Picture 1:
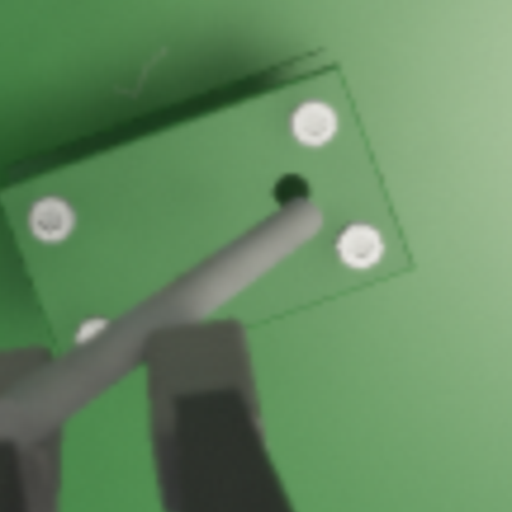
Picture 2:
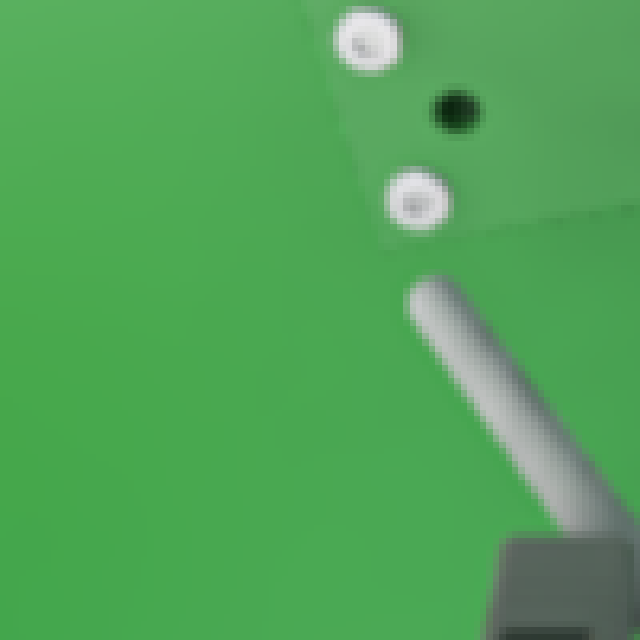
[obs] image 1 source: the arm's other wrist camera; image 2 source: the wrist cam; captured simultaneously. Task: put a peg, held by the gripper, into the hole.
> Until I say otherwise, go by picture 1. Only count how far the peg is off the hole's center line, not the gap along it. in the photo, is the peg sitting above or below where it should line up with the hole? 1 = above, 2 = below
1
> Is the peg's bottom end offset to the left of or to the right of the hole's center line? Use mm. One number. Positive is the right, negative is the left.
-1
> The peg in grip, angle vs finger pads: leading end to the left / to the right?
right
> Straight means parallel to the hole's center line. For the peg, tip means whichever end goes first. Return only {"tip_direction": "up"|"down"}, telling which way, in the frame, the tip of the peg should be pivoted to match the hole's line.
{"tip_direction": "down"}
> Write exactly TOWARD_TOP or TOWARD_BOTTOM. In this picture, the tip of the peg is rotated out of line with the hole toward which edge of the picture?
TOWARD_TOP
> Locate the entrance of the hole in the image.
(291, 191)
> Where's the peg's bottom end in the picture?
(302, 217)
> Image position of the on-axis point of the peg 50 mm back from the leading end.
(70, 382)
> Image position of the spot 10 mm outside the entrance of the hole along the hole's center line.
(299, 209)
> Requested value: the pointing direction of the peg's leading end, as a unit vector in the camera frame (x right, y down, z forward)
[0.47, -0.12, 0.87]
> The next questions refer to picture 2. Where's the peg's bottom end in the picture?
(434, 299)
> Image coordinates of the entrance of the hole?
(457, 112)
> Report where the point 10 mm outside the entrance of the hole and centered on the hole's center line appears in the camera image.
(444, 164)
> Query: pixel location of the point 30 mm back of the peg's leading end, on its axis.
(591, 513)
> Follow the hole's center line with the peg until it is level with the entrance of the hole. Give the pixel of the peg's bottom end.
(468, 141)
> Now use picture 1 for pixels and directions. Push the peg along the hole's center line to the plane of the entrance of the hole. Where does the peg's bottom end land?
(280, 170)
